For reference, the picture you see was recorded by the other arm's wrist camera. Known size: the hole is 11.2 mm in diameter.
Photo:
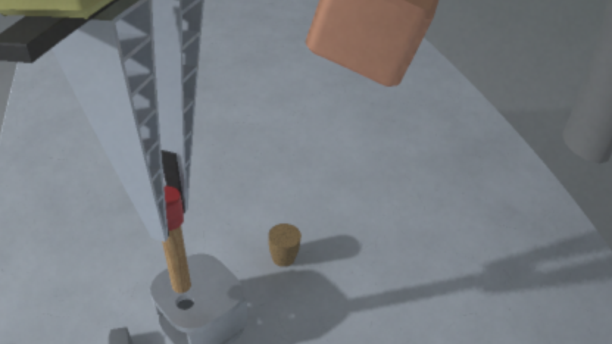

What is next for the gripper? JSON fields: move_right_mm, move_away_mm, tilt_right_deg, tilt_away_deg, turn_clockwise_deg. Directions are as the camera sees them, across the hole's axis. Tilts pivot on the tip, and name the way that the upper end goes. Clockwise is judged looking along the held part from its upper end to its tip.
{"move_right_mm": 0.1, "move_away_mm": 0.1, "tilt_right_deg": 0, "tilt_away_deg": 0, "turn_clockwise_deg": 0}
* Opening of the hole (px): (185, 302)
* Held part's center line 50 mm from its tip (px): (169, 224)
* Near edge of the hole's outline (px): (186, 309)
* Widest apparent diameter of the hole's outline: 19 px
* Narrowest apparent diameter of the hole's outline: 15 px
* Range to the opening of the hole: 30.5 cm
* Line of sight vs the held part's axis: 37 deg
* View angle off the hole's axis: 36 deg
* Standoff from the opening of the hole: 15.8 mm
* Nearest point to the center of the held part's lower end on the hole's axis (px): (181, 285)
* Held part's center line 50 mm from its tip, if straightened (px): (169, 224)
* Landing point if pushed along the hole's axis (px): (184, 302)
